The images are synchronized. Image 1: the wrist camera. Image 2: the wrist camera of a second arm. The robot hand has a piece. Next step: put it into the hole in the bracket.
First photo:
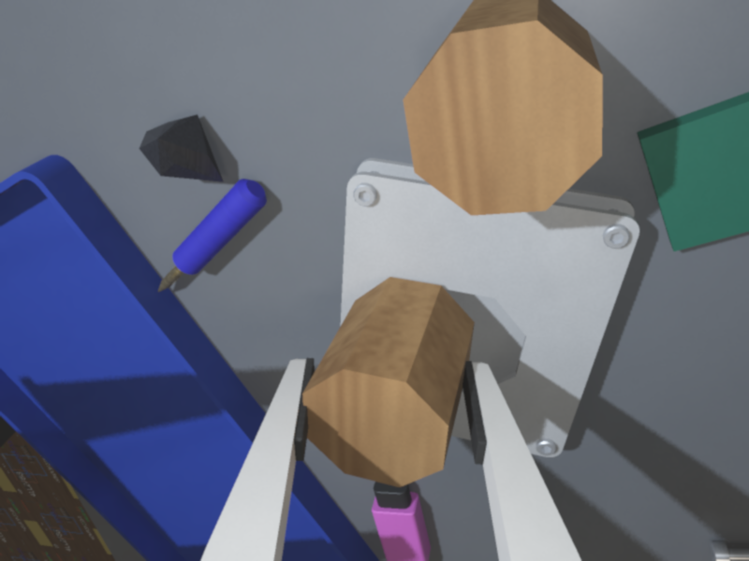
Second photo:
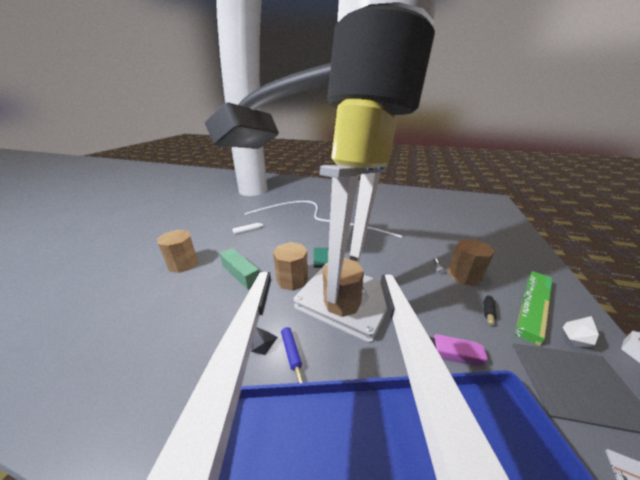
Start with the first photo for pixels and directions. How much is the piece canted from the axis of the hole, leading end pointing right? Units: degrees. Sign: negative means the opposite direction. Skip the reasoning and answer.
3
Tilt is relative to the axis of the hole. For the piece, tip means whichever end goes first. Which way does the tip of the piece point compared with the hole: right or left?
Right
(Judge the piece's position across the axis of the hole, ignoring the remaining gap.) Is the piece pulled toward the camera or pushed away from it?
pulled
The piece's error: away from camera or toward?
Toward the camera.
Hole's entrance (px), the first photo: x=458, y=344
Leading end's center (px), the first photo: x=412, y=331
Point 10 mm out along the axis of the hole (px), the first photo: x=454, y=364
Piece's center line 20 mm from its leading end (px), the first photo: x=396, y=372
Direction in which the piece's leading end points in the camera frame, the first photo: [0.28, -0.51, 0.81]
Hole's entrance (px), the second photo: x=350, y=295
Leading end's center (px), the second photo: x=342, y=302
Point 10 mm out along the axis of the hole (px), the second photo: x=350, y=288
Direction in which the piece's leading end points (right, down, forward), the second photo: [0.03, 0.83, 0.56]
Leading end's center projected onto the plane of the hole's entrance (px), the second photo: x=342, y=302
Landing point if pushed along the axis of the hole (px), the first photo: x=412, y=329
